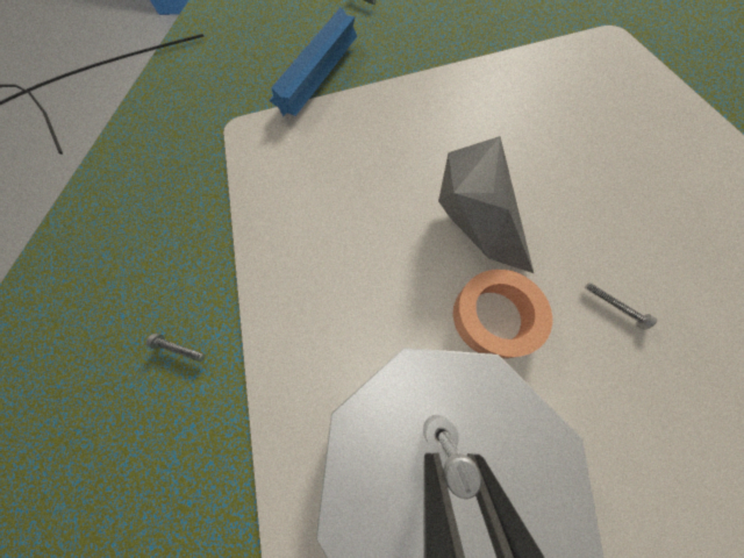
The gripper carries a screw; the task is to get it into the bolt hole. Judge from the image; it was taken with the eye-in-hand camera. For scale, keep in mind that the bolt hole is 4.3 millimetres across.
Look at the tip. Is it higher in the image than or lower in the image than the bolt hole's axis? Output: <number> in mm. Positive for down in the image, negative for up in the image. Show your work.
Tip at [444, 438], bolt hole at [442, 436]
Gap along the axis ≈ 4.2 mm
Pushed straight in, it lands at [442, 435]
Its miss has a component of 0.4 px up in the image
Scale that way ≈ 3.39 px/mm
Offset = 0.4 / 3.39 = 0.1 mm
Answer: -0.1
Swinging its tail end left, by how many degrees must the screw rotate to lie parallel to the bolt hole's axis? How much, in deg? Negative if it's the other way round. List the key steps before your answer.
Tip at [444, 438]
30 mm back along its center line: [462, 477]
If it were straight, that would be at [472, 466]
The difference has a component of 10.4 px left
At about 4.68 px/mm, that's 10.4 / 4.68 = 2.2 mm
Its tail end leans asin(2.2 / 30) = 4° that way, so its tip points right
Answer: -4
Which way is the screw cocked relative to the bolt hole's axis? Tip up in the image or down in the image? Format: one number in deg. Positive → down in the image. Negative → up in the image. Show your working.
Tip at [444, 438]
30 mm back along its center line: [462, 477]
If it were straight, that would be at [472, 466]
The difference has a component of 11.2 px down in the image
At about 5.54 px/mm, that's 11.2 / 5.54 = 2.0 mm
Its tail end leans asin(2.0 / 30) = 4° that way, so its tip points up in the image
Answer: -4
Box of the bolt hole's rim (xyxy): [436, 429, 448, 443]
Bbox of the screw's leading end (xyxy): [438, 431, 451, 445]
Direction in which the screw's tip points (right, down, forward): [0.13, 0.29, 0.95]
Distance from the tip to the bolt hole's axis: 0.1 mm
